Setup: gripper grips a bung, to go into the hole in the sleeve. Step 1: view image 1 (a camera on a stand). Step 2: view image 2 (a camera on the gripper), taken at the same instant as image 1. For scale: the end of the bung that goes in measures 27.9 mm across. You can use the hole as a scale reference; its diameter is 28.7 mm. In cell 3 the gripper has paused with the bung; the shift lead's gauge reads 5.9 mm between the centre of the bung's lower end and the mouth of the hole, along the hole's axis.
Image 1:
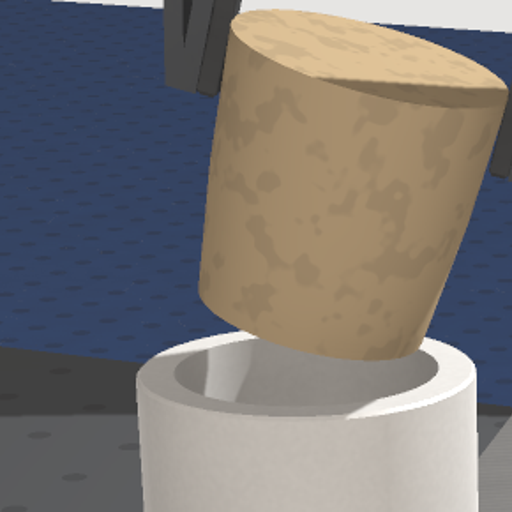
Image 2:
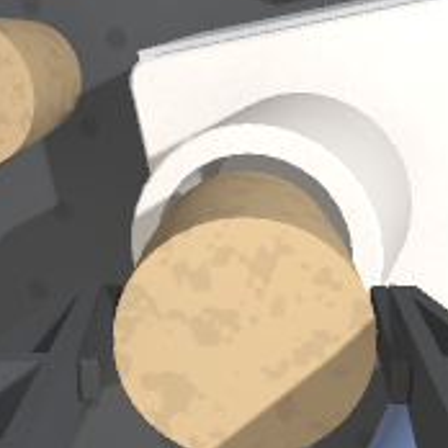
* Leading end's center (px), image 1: (311, 313)
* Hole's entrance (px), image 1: (307, 368)
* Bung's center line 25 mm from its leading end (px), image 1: (363, 92)
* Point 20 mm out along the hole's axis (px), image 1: (299, 186)
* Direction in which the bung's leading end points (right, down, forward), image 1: [-0.27, 0.87, 0.41]
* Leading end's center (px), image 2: (245, 258)
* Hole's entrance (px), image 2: (252, 253)
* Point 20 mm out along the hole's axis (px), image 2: (211, 296)
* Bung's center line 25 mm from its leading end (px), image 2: (244, 330)
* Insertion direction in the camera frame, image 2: [0.28, -0.26, 0.92]
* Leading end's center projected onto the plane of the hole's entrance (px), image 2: (256, 247)
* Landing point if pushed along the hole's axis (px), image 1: (313, 366)
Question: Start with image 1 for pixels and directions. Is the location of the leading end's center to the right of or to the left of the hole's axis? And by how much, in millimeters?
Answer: Right, 1 mm
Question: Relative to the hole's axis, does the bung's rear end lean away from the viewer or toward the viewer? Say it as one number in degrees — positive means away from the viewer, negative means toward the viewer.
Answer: -5
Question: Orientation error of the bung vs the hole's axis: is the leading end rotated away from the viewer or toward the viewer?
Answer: Away
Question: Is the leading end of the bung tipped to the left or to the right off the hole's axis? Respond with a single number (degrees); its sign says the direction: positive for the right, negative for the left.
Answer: -15
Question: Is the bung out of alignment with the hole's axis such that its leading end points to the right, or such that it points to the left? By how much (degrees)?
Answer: Left, 15 degrees
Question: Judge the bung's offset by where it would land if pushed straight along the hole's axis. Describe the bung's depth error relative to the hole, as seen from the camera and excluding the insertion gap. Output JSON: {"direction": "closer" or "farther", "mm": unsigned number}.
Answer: {"direction": "farther", "mm": 1}
